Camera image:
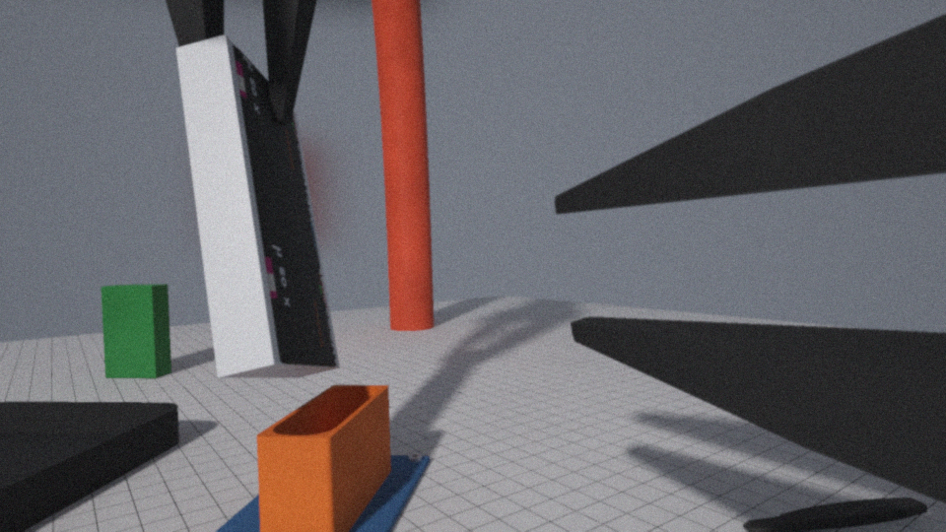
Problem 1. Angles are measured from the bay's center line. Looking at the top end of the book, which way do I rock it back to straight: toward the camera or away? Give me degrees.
Toward the camera, 17°
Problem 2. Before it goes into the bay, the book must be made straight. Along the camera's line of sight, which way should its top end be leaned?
Toward the camera
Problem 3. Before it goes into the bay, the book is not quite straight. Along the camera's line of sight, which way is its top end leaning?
Away from the camera
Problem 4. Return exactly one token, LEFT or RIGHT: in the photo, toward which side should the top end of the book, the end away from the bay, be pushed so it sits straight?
RIGHT
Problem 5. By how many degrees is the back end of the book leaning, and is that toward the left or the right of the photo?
7°, toward the left.
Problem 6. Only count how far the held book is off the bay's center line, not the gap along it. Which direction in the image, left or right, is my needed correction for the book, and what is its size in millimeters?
Right, 15 mm
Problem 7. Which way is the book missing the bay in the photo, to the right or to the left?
It's missing it to the left.
